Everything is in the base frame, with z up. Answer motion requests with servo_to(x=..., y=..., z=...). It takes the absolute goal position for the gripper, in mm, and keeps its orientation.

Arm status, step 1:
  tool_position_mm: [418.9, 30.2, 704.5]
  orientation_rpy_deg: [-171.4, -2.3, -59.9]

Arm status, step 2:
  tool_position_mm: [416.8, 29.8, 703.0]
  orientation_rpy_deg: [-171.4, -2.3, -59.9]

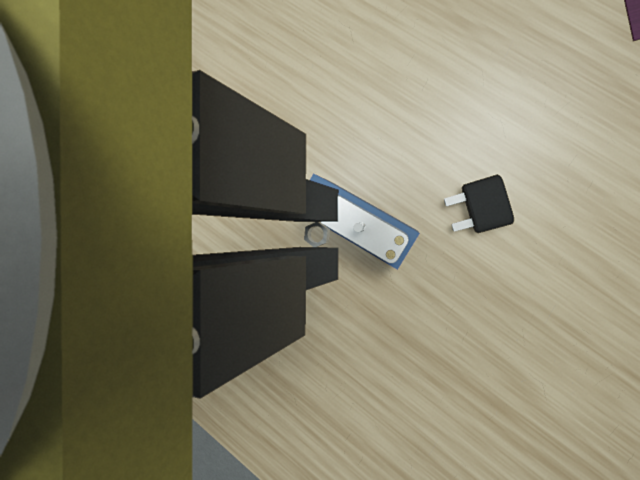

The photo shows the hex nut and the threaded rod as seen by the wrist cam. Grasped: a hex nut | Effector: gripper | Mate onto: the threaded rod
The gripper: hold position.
servo_to(x=416.8, y=29.8, z=703.0)
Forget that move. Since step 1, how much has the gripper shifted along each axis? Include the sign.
[-2.1, -0.4, -1.5]
